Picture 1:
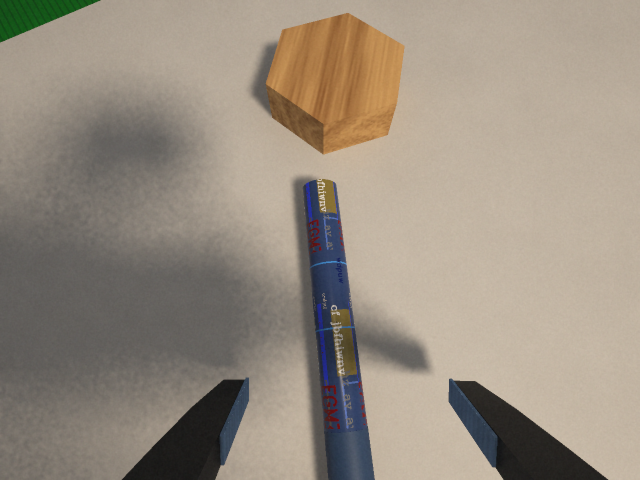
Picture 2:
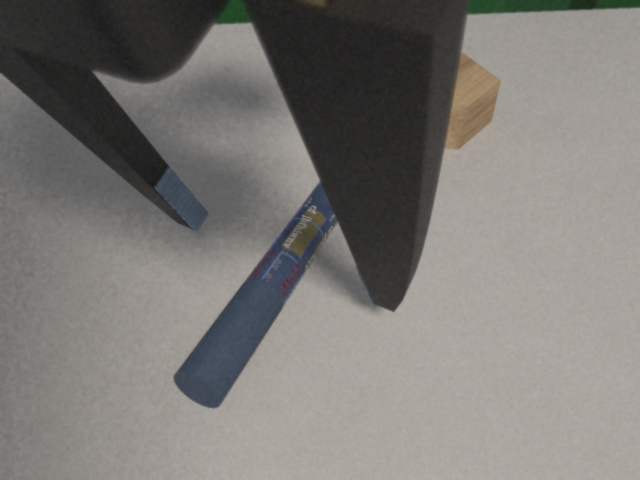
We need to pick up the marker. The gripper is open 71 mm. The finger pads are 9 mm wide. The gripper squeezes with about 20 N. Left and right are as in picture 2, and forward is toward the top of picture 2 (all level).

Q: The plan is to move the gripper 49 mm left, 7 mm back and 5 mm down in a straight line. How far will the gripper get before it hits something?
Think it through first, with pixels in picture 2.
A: Path of the gripper's tip: (283, 255) to (142, 278)
Height above the table: 17 mm to 12 mm
After 36 mm, a finger hits the marker at (260, 322).
Answer: About 36 mm
